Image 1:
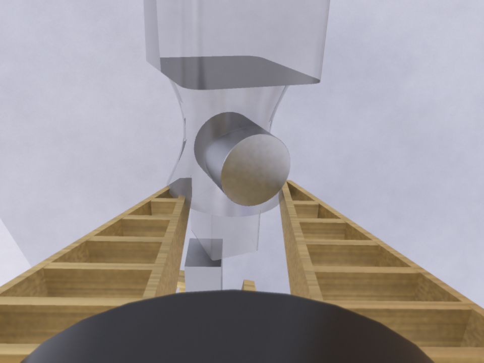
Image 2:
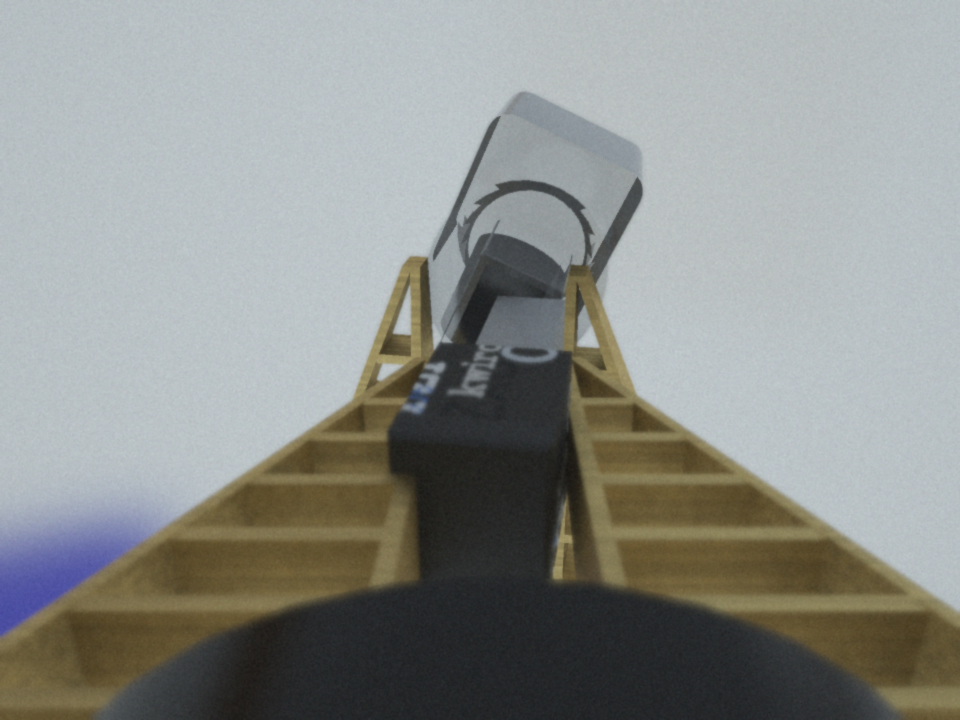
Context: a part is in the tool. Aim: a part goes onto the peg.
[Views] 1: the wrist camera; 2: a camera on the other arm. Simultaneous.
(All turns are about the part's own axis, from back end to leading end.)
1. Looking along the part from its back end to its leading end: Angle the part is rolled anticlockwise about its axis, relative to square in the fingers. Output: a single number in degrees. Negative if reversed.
24

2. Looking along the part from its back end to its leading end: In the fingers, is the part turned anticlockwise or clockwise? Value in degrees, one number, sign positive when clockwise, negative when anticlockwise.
-24
